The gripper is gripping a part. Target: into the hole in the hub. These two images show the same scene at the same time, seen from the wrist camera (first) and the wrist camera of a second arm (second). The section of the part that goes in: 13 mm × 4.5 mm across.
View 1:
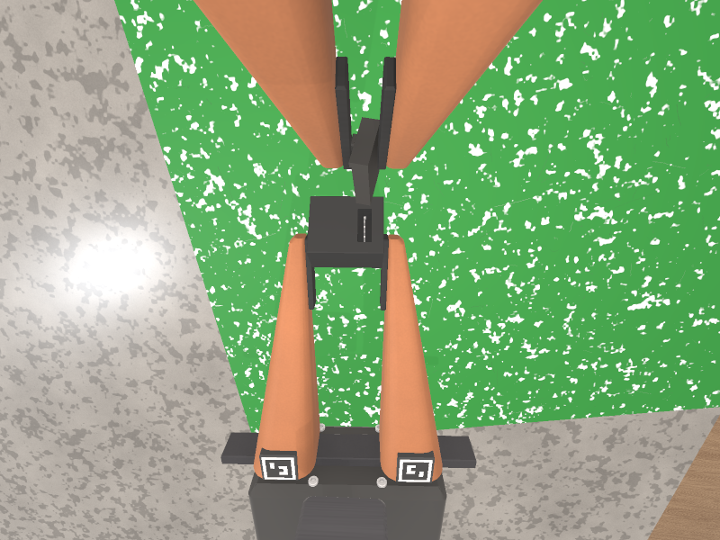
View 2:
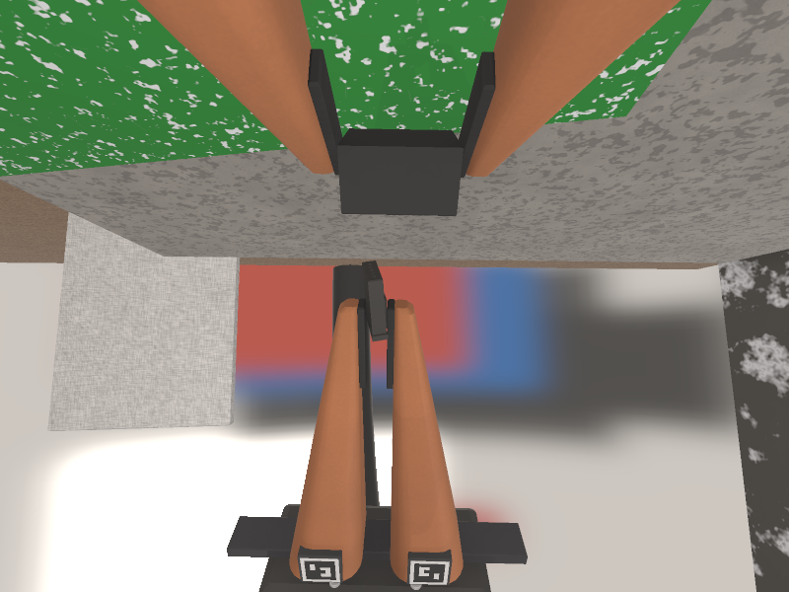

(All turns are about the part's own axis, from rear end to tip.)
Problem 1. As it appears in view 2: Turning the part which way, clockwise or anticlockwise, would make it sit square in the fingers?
Clockwise
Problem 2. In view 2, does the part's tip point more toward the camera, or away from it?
Toward
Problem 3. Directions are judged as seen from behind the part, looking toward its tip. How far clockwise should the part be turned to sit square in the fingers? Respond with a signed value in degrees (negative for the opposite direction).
-12.7
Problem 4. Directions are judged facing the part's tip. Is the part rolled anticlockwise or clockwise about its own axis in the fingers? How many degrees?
Anticlockwise, 12.7°
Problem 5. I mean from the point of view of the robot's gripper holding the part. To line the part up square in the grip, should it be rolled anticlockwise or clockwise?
Anticlockwise
